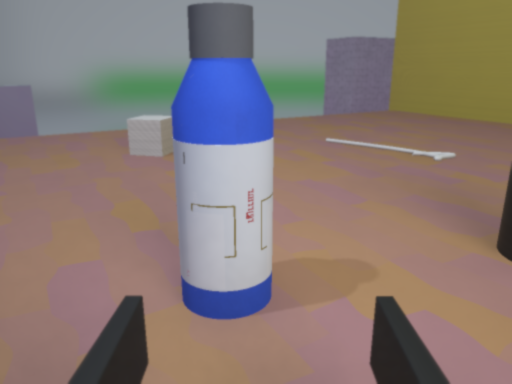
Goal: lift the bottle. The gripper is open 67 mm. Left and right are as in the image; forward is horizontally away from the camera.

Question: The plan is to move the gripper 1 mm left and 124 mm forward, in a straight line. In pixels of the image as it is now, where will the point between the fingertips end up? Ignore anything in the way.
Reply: (256, 200)

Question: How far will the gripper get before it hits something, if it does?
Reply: About 73 mm
